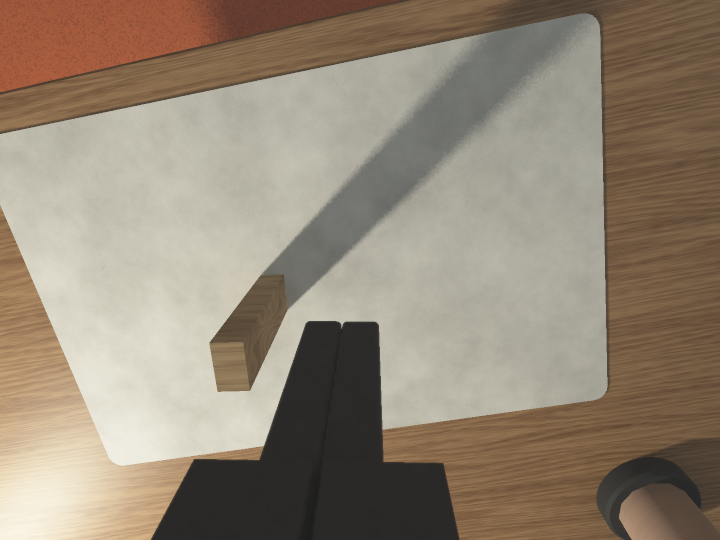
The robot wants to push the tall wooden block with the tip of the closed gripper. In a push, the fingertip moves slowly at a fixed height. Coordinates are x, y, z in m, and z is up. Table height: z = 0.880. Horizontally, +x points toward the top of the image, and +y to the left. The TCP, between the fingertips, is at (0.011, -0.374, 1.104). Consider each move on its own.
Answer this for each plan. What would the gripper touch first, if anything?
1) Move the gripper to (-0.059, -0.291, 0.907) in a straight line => The tall wooden block
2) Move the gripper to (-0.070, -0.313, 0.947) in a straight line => The tall wooden block
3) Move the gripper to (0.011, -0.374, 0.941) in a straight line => Nothing
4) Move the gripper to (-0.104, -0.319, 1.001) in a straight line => Nothing
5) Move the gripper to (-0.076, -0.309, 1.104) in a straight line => Nothing
